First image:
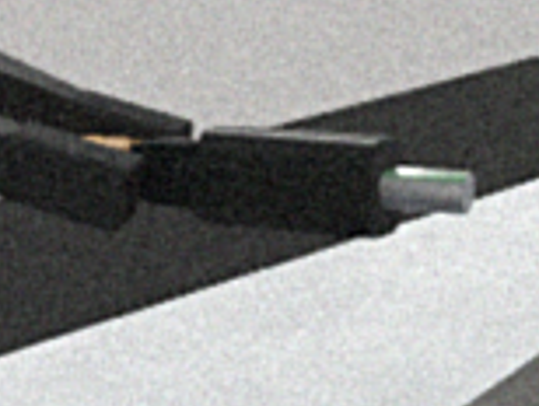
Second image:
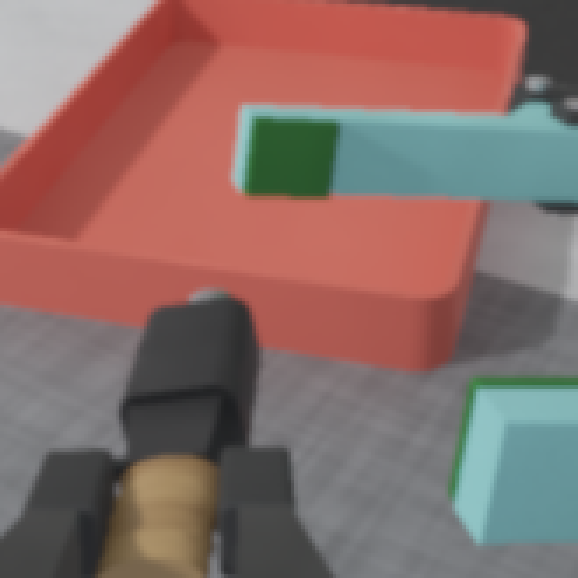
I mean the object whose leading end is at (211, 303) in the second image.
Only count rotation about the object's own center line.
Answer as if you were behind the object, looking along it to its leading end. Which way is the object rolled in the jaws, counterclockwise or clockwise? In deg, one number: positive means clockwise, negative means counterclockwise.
-10.5

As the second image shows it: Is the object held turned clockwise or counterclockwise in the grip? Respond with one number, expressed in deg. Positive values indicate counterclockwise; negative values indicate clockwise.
10.5
